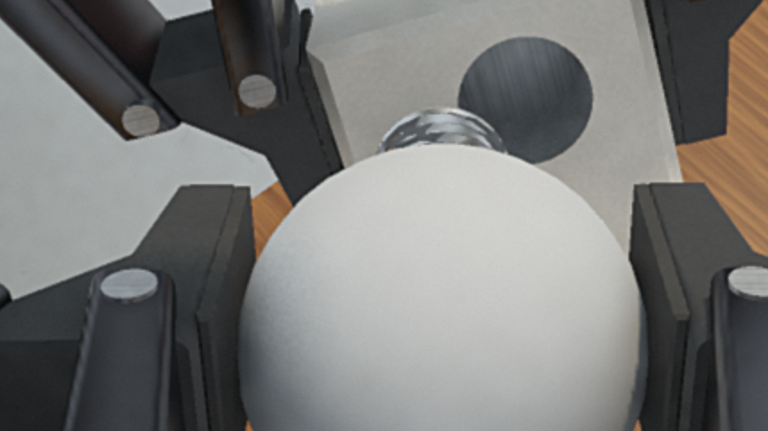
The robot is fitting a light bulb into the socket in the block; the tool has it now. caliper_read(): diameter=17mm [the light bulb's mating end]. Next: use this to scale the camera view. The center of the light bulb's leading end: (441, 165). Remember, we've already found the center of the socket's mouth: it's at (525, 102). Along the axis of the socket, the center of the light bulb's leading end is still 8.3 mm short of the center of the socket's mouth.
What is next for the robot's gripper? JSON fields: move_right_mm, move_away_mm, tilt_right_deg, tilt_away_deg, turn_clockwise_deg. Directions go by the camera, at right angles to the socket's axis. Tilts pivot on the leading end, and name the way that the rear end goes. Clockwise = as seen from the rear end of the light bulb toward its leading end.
{"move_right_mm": 11.9, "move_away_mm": -3.1, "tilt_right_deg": 3, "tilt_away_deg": -4, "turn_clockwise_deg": 0}

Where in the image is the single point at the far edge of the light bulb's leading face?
(453, 219)

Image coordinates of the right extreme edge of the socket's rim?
(592, 88)

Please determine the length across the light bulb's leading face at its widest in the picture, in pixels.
124 px

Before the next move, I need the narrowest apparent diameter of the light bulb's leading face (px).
111 px

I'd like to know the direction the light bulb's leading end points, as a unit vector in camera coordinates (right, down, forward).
[0.01, -0.46, 0.89]

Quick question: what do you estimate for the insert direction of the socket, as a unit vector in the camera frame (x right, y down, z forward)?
[-0.02, -0.38, 0.92]

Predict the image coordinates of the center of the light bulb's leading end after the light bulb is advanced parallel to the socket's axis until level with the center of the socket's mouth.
(439, 142)

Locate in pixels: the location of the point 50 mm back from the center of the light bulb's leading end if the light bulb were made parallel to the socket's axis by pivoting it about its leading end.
(462, 375)
